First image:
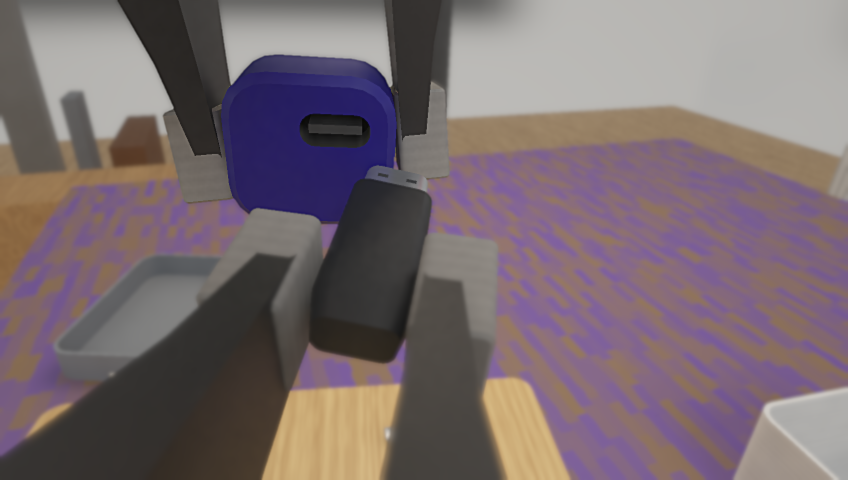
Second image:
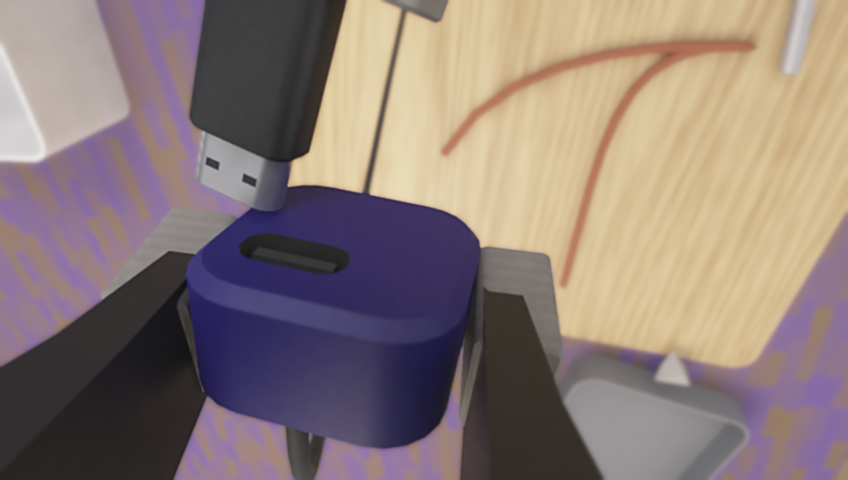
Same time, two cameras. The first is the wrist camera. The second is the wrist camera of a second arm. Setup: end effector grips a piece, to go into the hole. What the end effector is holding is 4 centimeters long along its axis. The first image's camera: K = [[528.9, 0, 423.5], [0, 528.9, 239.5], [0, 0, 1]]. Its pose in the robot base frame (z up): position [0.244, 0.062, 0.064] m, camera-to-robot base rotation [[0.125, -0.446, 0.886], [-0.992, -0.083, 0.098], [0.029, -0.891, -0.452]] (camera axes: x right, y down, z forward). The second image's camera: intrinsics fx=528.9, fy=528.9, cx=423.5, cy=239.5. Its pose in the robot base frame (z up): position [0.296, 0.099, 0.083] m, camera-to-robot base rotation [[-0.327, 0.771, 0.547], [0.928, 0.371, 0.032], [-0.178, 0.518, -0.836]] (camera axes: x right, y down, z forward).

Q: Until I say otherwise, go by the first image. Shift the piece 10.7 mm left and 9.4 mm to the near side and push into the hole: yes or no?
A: No. Tilt the piece's tail end 11° right and 5° to the near side, pivoting on its tip. Turn it 6° counterclockwise, as seen from its tail end. Then make that move, and slide it straight in.
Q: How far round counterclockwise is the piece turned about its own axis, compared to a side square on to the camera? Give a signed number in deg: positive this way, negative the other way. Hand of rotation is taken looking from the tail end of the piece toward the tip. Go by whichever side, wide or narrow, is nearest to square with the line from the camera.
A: 4
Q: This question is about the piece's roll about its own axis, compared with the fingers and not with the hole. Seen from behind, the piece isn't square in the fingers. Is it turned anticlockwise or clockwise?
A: clockwise
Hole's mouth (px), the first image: x=335, y=131
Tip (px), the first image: x=397, y=181
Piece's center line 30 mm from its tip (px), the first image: x=368, y=288
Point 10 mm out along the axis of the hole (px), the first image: x=332, y=151
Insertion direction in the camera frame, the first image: [-0.11, -0.50, 0.86]
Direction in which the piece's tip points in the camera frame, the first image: [0.09, -0.58, 0.81]
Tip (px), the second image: x=239, y=192
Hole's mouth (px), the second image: x=294, y=252
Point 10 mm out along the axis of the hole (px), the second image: x=294, y=166
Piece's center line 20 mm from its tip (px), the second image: x=271, y=27
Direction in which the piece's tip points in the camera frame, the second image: [-0.32, 0.85, 0.41]
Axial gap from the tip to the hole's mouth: 1.2 mm
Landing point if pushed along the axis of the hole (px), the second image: x=239, y=200
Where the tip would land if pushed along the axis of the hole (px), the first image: x=397, y=179
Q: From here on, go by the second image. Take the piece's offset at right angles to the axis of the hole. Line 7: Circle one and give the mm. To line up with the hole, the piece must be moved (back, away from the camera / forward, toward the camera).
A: Forward, toward the camera, 13.0 mm
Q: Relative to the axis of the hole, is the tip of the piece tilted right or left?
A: Left
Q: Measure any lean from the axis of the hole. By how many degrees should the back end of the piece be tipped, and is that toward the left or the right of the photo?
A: 13°, toward the left.
